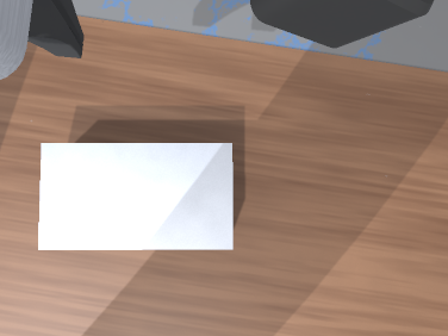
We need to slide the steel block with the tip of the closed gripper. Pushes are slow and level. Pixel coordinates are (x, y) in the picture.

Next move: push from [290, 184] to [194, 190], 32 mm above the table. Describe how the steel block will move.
It slides along with almost no turn.
